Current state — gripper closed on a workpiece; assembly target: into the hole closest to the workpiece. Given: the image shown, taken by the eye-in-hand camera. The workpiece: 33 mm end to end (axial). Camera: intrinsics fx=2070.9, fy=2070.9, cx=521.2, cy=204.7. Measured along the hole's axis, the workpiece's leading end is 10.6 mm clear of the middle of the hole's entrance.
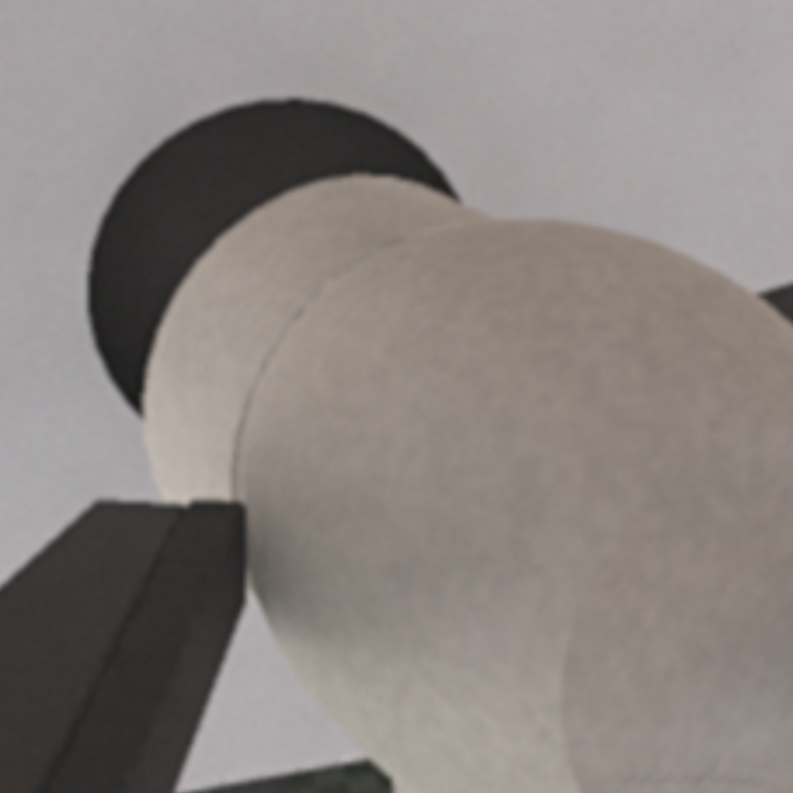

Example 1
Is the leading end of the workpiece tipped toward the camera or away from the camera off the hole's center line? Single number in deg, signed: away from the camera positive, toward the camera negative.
-6

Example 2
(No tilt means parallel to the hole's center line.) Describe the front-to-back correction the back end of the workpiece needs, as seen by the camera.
Leaning toward the camera

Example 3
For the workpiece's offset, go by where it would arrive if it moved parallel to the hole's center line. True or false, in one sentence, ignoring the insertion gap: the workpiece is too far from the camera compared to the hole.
True, it is too far from the camera.

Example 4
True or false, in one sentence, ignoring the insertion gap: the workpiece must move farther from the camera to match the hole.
False, it must not move farther from the camera.
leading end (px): (333, 377)
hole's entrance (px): (286, 289)
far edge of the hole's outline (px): (342, 461)
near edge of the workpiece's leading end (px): (282, 197)
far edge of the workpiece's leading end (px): (379, 543)
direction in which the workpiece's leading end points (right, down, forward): [-0.54, -0.23, 0.81]
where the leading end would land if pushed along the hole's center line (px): (310, 310)
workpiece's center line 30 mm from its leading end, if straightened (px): (427, 658)
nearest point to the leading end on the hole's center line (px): (306, 353)
